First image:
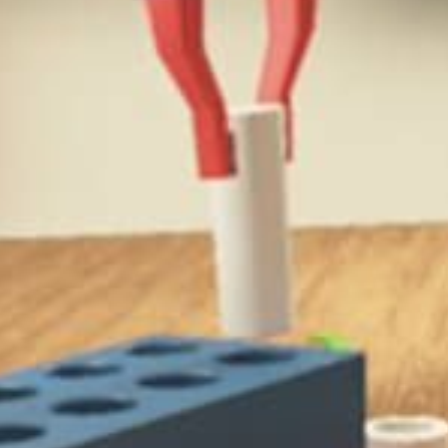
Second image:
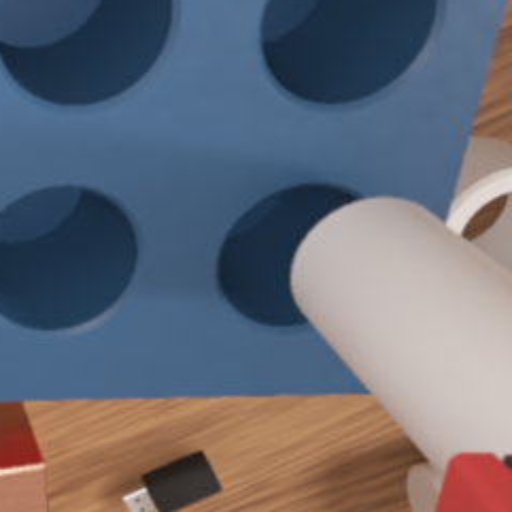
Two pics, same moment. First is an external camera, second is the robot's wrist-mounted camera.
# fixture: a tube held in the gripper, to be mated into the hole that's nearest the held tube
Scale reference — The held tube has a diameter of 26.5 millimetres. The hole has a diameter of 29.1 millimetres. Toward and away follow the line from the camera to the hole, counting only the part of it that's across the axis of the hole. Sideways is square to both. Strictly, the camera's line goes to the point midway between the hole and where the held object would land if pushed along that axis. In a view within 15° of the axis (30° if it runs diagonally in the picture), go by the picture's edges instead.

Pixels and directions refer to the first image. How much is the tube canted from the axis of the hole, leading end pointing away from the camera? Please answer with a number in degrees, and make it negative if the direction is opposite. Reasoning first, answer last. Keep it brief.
If it were straight, the tube would be seen about 80° from end-on
It's seen about 79° from end-on
Its back end leans 80 - 79 = 1° closer to the camera, so its leading end points farther from the camera
Answer: 1
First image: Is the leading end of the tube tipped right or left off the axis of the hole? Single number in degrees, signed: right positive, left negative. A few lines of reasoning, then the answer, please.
Leading end at (258, 331)
50 mm back along its center line: (250, 192)
If it were straight, that would be at (255, 191)
The difference has a component of 5.7 px left
At about 2.86 px/mm, that's 5.7 / 2.86 = 2.0 mm
Its back end leans asin(2.0 / 50) = 2° that way, so its leading end points right
Answer: 2
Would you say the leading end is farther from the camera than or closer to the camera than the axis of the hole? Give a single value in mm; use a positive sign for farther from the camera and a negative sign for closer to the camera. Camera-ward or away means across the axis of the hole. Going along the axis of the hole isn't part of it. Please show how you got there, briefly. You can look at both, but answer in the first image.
The first image: leading end at (258, 331), hole at (255, 356)
The second image: leading end at (366, 265), hole at (300, 261)
Let g be the gap along the axis, d the offset away from the first image's camera, and s the offset to the right in the first image
s ≈ 1.4 mm
In the first image it looks 9.1 mm out along the axis: 0.98 g + 0.19 d = 9.1
In the second image it looks 7.3 mm across the axis (right is positive): 0.98 d - 0.19 s = 7.3
Solving: g = 7.8 mm, d = 7.7 mm
Answer: 7.7
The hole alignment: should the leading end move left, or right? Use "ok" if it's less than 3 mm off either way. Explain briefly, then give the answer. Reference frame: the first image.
Leading end at (258, 331), hole at (255, 356)
Gap along the axis ≈ 7.8 mm
Pushed straight in, it lands at (259, 352)
Its miss has a component of 3.8 px right
Scale that way ≈ 2.79 px/mm
Offset = 3.8 / 2.79 = 1.4 mm
Answer: ok
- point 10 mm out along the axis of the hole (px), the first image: (254, 329)
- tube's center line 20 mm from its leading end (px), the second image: (433, 328)
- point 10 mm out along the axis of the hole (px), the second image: (329, 289)
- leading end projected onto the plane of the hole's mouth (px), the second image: (342, 243)
